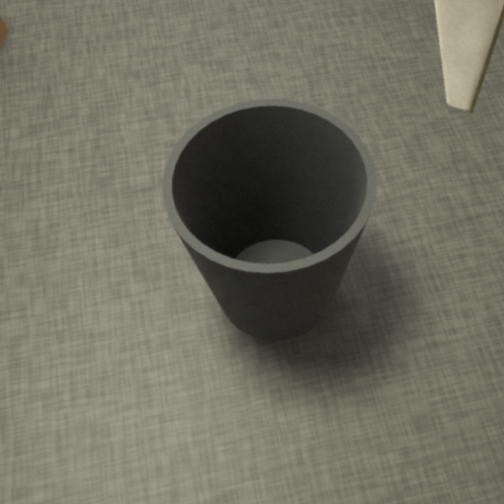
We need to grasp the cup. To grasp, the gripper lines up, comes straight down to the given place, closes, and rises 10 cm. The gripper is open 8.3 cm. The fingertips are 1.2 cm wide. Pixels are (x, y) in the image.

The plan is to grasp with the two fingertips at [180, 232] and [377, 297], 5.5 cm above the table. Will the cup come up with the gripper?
No.
